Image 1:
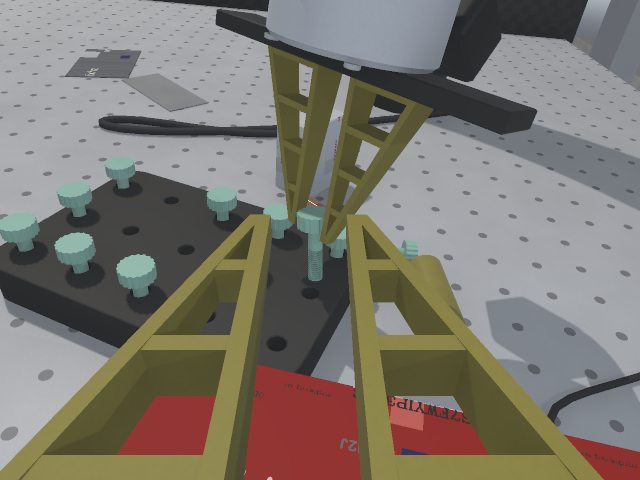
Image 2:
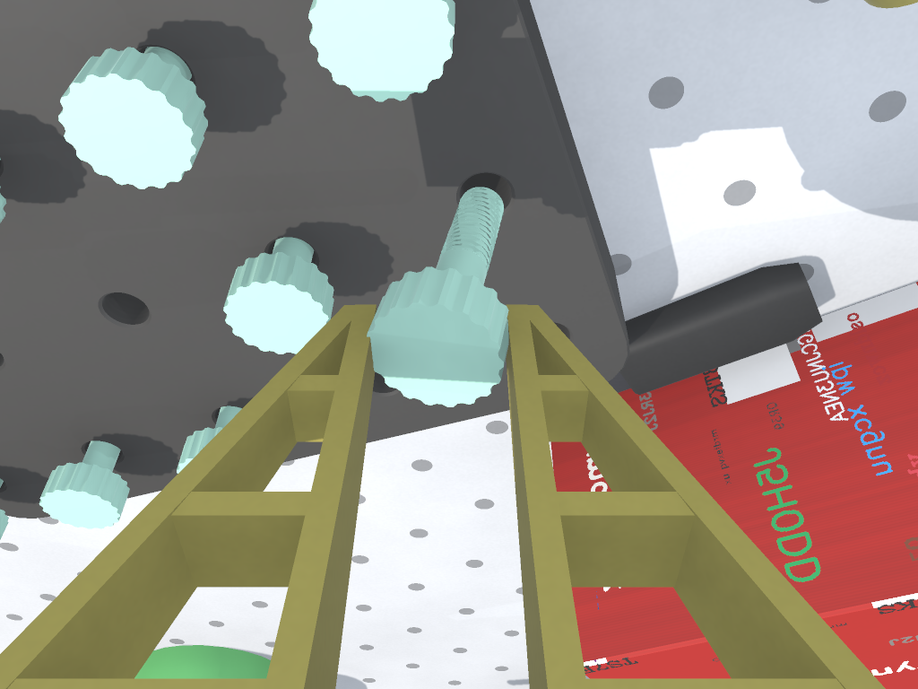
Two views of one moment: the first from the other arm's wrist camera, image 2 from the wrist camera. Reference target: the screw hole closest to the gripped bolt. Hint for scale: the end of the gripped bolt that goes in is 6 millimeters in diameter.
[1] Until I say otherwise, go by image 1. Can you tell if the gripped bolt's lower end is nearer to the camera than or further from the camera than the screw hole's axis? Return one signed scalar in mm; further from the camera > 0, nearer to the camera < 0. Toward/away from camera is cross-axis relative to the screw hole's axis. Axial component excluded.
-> 2.6
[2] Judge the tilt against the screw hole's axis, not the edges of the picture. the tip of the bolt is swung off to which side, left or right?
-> right
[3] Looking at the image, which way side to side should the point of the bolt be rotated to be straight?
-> Left
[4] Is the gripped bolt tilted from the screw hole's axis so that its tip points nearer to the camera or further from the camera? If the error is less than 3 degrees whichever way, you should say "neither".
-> Nearer
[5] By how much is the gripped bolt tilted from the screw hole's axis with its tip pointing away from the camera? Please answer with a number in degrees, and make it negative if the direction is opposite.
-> -10.4
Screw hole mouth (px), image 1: (310, 292)
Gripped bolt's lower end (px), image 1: (315, 277)
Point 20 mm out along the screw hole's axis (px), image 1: (313, 255)
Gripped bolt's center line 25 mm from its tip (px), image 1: (315, 222)
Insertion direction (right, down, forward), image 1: [-0.08, 0.80, 0.59]
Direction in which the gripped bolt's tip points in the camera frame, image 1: [0.00, 0.90, 0.43]
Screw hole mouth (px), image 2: (485, 197)
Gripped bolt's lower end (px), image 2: (482, 205)
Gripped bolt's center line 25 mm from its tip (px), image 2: (442, 330)
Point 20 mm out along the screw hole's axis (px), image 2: (488, 296)
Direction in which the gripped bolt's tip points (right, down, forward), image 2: [0.19, -0.66, 0.72]
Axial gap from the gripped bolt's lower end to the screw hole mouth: 6.0 mm
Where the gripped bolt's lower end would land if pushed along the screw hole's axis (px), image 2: (481, 178)
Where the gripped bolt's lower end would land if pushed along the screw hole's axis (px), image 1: (314, 288)
